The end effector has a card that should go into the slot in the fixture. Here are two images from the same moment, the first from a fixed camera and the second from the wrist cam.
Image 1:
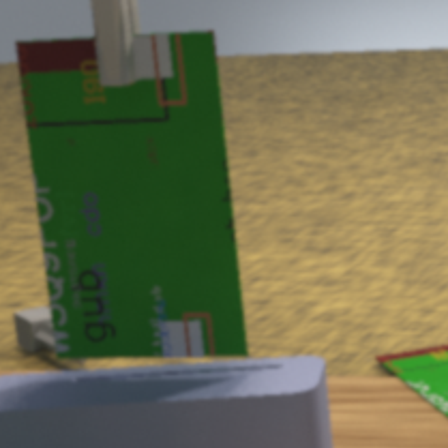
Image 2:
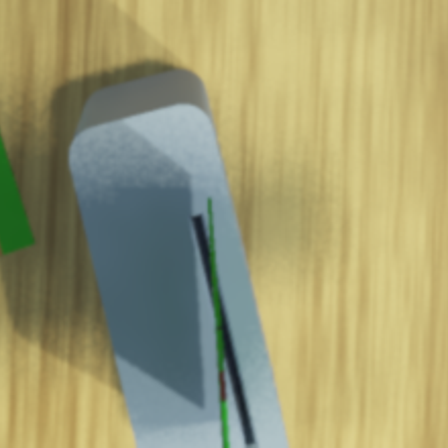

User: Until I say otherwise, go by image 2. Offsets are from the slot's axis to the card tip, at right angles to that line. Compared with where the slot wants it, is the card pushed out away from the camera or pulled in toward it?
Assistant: Pulled in

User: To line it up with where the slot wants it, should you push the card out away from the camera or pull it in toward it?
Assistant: Push out

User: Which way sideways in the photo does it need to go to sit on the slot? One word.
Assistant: right

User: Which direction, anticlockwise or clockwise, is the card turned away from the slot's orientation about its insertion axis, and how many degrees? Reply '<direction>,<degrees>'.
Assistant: clockwise,10
